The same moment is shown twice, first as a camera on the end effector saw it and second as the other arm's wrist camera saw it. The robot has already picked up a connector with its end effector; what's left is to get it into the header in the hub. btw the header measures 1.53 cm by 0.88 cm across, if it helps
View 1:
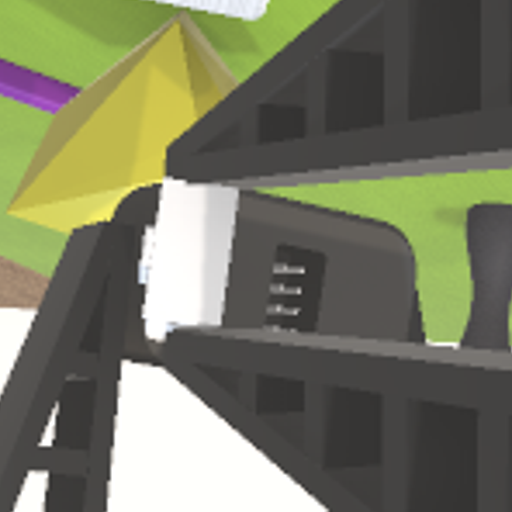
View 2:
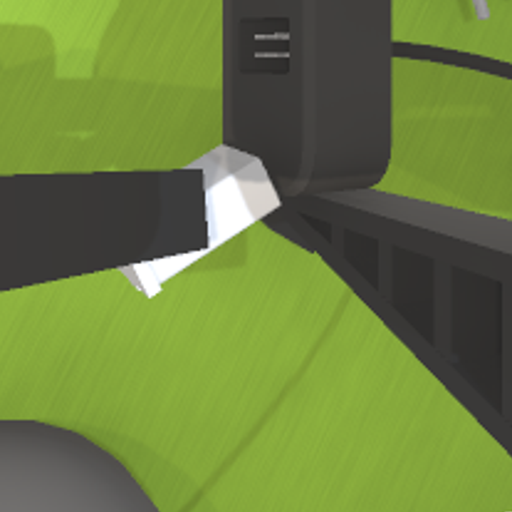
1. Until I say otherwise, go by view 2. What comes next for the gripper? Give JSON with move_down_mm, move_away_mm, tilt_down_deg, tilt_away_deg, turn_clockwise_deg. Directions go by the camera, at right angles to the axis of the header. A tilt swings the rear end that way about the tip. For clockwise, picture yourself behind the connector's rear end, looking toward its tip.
{"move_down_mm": -19.9, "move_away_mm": -0.1, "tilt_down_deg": -27, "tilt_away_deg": -11, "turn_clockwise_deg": -1}
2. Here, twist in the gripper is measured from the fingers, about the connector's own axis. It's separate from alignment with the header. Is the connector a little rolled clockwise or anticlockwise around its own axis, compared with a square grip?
clockwise
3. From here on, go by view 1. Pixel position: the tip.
[183, 288]
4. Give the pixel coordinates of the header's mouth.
[294, 300]
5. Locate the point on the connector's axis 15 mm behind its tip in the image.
[188, 265]
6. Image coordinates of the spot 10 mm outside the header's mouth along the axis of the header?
[335, 302]
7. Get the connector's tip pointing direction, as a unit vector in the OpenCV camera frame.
[-0.03, 0.20, 0.98]
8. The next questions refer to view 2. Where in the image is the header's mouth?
[263, 45]
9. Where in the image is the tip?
[251, 173]
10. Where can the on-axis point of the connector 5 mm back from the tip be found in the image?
[224, 189]
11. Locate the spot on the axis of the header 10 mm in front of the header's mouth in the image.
[207, 45]
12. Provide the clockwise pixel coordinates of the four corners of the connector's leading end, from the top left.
[221, 142], [260, 157], [283, 205], [242, 187]
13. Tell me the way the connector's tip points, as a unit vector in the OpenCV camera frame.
[0.80, -0.46, 0.39]
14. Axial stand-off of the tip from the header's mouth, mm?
3.1 mm
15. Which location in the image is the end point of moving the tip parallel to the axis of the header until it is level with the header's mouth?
[267, 171]
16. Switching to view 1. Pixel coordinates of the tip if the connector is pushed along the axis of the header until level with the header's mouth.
[173, 287]
